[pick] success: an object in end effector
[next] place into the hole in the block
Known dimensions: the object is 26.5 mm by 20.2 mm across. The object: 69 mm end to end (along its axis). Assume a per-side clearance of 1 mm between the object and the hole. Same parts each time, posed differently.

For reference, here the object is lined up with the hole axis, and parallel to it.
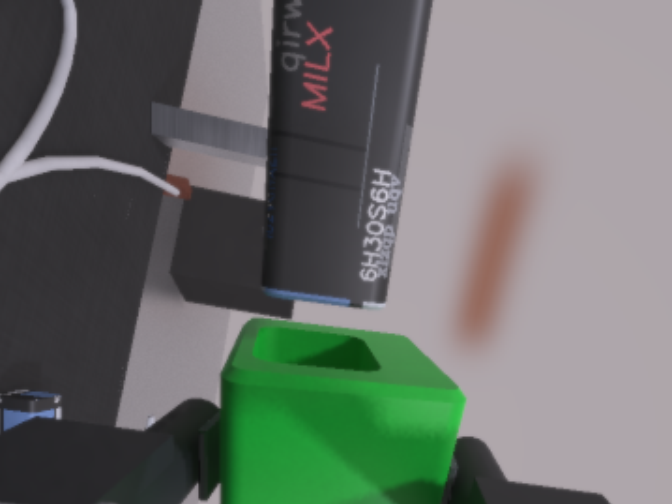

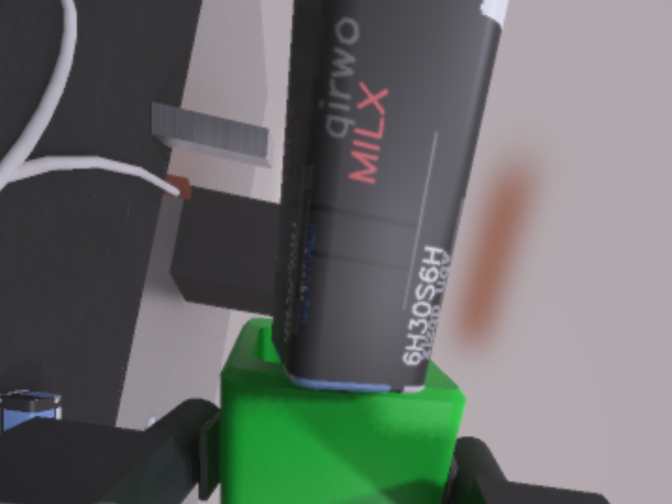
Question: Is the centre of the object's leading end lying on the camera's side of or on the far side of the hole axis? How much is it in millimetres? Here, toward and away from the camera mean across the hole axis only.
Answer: 15.1 mm to the camera's side

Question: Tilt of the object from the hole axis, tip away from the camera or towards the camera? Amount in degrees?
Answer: 0°

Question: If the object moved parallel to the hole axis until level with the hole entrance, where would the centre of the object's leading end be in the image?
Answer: (340, 371)

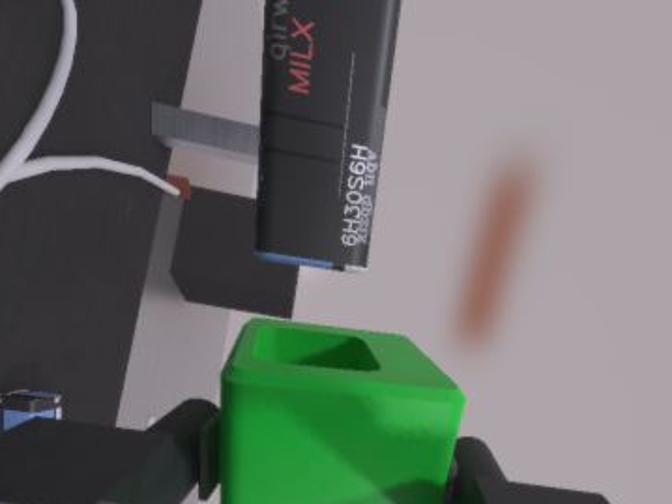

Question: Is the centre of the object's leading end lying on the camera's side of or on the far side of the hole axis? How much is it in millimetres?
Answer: 12.0 mm to the far side

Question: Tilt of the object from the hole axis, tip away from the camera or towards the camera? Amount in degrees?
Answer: 2° towards

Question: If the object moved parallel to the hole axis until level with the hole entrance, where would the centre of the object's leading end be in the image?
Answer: (305, 332)
